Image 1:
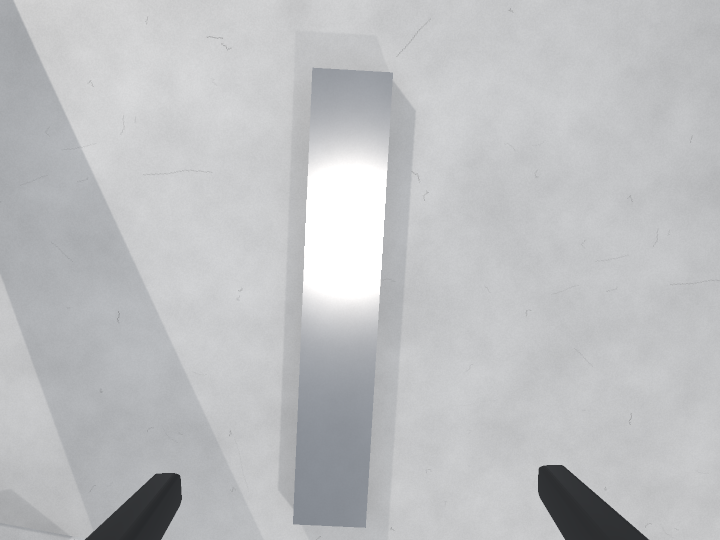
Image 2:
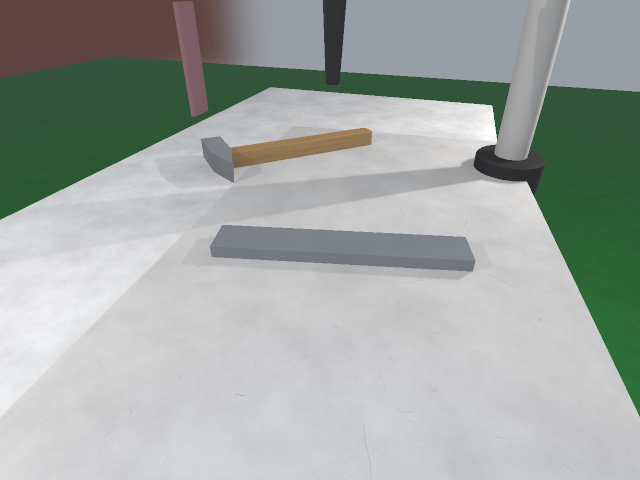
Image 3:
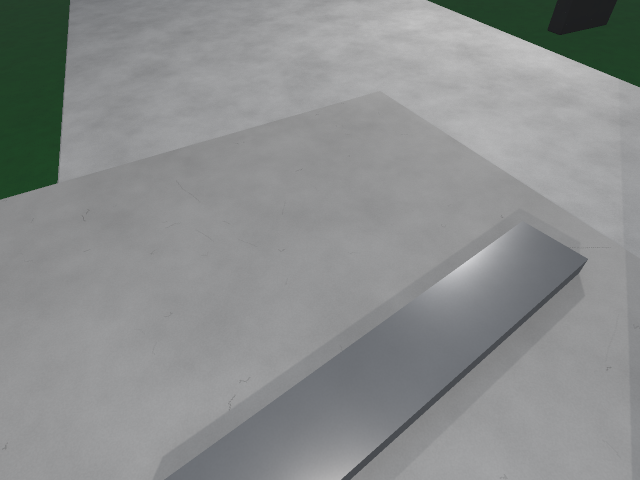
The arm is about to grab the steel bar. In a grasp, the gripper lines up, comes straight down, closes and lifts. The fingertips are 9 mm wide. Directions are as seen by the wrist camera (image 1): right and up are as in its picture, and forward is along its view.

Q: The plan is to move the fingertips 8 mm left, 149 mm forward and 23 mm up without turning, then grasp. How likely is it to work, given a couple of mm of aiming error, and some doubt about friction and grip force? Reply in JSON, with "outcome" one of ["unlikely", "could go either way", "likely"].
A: {"outcome": "could go either way"}
